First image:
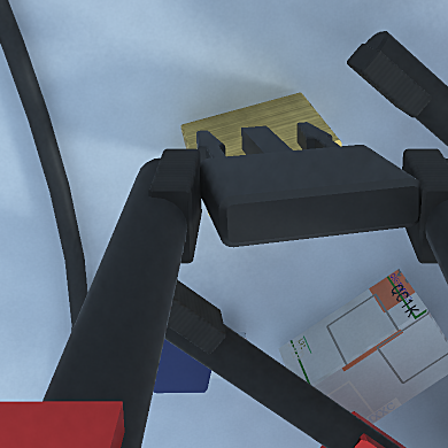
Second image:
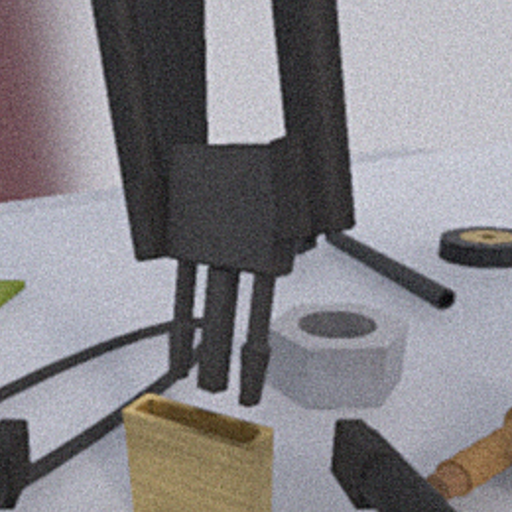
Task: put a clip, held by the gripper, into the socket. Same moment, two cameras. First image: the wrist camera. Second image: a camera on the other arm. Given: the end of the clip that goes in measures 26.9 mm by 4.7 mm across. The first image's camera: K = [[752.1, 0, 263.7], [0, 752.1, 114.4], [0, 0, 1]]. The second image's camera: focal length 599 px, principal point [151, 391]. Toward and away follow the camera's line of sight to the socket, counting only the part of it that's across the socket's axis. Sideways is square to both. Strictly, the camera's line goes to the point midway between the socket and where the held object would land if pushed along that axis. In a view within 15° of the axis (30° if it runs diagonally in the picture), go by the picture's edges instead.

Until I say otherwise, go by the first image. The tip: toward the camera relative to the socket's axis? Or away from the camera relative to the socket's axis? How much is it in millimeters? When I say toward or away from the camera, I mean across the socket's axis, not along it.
toward, 11.9 mm
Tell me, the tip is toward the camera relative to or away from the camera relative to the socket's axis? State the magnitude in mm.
toward, 11.9 mm
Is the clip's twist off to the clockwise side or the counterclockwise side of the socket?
clockwise
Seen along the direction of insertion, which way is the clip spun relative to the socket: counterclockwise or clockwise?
It's spun clockwise.
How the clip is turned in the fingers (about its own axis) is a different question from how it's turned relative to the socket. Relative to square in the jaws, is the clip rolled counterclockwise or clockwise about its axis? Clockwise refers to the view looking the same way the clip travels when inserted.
counterclockwise
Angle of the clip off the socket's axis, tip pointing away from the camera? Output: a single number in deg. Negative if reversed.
11
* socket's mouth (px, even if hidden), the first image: [275, 178]
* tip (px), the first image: [253, 137]
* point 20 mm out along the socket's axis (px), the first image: [301, 225]
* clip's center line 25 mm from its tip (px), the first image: [282, 167]
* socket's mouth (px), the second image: [195, 419]
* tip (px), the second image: [211, 390]
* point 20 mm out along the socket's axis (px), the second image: [191, 330]
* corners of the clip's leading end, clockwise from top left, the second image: [167, 378], [181, 375], [261, 404], [247, 408]
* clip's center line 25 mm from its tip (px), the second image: [223, 279]
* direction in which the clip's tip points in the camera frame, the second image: [-0.06, 0.94, 0.32]
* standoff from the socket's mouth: 0.8 mm
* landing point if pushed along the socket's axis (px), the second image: [211, 393]
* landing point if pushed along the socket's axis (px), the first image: [252, 135]
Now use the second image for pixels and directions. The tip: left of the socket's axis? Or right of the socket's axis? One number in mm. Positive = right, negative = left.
3.9
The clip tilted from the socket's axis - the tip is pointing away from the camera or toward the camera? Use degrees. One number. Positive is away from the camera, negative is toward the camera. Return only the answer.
-9
